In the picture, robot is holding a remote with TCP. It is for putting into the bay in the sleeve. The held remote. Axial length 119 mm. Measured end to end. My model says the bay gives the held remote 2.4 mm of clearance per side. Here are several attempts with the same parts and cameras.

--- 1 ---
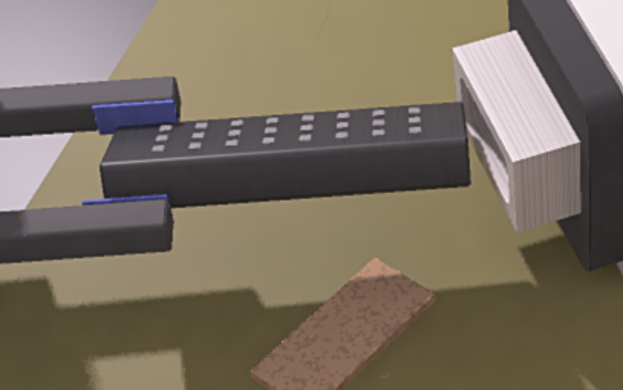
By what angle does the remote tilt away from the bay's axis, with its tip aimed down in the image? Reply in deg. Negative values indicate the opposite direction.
12

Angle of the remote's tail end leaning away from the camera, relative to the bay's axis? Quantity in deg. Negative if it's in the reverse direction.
10

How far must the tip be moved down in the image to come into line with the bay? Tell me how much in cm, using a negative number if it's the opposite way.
0.05

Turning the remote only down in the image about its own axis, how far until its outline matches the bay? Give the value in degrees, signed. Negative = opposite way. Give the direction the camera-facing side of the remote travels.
26
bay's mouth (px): (484, 139)

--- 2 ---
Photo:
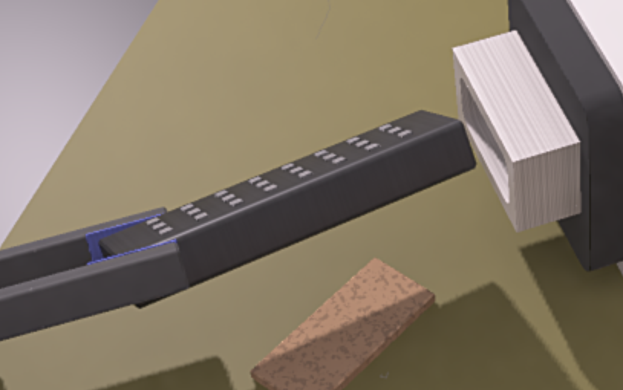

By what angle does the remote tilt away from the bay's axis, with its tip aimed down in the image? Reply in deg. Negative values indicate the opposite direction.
-6

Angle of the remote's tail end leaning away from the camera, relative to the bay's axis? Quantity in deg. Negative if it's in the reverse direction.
-6

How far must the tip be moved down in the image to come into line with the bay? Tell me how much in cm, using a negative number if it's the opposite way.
0.40

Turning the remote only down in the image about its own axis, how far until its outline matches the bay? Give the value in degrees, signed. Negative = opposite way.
35
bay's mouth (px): (484, 139)

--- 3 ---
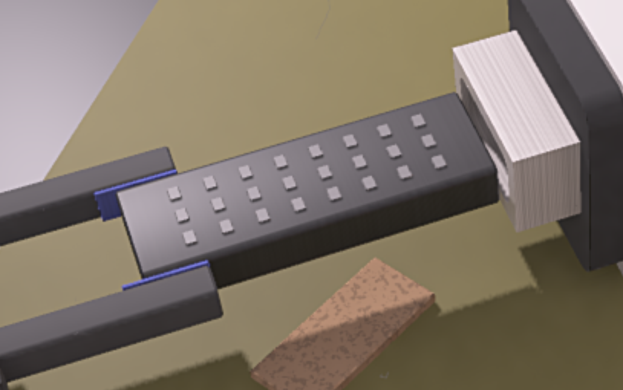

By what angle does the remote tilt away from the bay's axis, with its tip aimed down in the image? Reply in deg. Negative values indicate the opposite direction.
0

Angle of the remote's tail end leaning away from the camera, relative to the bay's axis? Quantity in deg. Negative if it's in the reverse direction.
0

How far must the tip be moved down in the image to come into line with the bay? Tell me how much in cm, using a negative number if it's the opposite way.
-0.15

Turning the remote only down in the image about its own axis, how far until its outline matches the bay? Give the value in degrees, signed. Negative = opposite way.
0
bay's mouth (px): (484, 139)

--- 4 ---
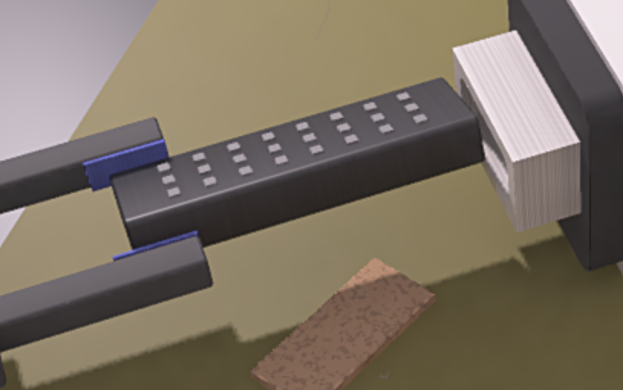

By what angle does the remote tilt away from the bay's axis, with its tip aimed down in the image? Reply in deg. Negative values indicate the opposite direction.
0

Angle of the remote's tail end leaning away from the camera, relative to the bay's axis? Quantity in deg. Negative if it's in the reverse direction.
0

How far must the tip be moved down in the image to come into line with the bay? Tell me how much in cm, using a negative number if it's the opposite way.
0.89

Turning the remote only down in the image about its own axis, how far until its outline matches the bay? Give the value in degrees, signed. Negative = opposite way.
21
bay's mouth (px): (484, 139)

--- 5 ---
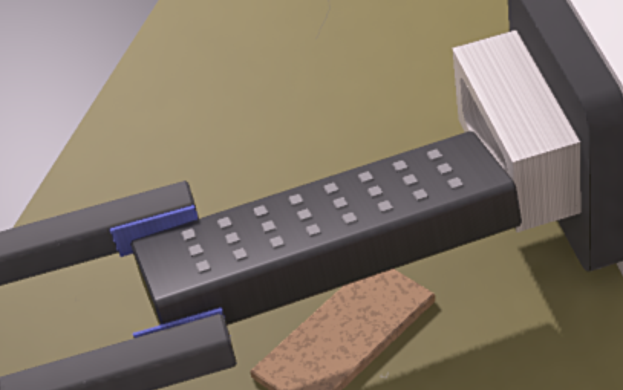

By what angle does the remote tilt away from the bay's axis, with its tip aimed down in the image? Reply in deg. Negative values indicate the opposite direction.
-2

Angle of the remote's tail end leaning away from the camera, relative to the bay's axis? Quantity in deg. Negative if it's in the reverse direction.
-1

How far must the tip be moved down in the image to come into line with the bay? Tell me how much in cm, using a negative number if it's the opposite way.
-1.31

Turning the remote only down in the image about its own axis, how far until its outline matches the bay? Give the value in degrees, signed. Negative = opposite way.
16
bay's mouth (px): (484, 139)

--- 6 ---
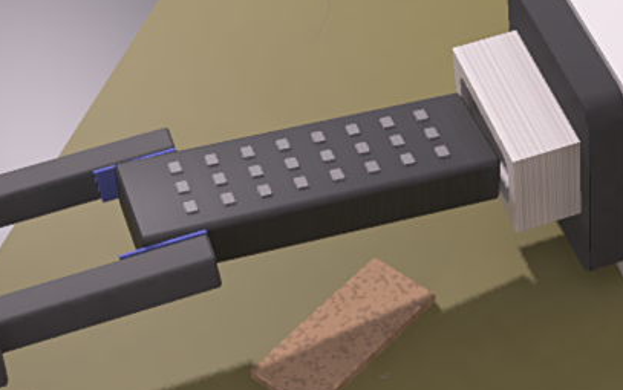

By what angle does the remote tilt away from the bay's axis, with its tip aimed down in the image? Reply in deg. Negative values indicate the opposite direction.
4

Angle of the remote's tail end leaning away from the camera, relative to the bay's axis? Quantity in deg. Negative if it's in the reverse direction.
-5

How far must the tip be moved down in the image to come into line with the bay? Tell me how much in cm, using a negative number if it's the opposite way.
-0.11

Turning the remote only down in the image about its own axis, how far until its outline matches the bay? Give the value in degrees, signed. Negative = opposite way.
5
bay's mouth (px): (484, 139)

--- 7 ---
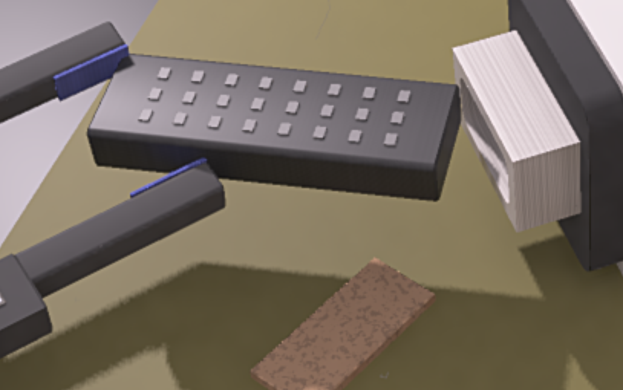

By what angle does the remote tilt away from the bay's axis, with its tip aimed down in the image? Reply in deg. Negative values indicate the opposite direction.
22

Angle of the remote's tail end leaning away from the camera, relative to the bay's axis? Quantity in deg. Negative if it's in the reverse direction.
22

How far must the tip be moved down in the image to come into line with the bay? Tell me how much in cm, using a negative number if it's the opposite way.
0.23

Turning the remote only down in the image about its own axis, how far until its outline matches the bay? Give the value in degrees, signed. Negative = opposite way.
1
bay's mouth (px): (484, 139)

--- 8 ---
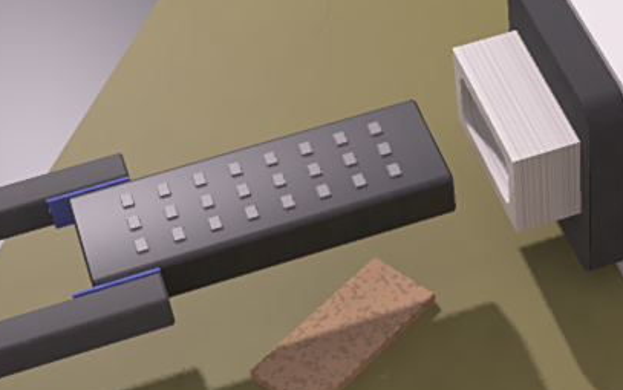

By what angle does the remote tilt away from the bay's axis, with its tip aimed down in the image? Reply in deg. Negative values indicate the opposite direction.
0

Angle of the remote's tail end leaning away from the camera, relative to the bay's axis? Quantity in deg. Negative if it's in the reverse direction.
0

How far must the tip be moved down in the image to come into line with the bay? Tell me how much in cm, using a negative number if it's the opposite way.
0.00

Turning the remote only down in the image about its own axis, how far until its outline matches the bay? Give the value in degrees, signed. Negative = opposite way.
0
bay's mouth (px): (484, 139)
